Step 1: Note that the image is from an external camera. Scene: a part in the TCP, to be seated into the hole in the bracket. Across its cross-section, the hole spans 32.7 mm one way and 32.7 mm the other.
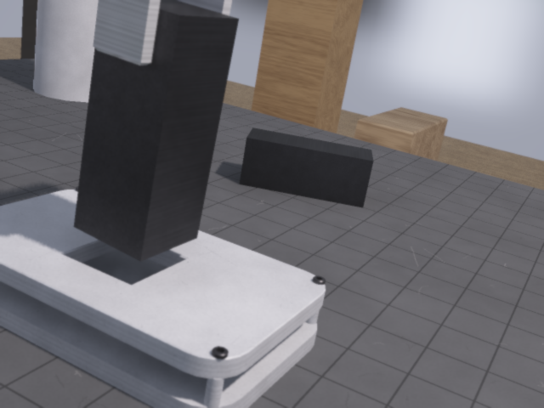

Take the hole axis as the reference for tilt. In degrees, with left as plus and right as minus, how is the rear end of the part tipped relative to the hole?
-2°
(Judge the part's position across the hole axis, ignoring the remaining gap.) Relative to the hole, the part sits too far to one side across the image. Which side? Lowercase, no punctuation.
right
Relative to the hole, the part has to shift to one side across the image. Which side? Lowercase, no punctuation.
left
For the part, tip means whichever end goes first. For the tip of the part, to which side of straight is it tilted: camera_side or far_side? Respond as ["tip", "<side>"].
["tip", "far_side"]
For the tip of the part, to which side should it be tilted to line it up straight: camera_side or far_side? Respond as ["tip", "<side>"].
["tip", "camera_side"]
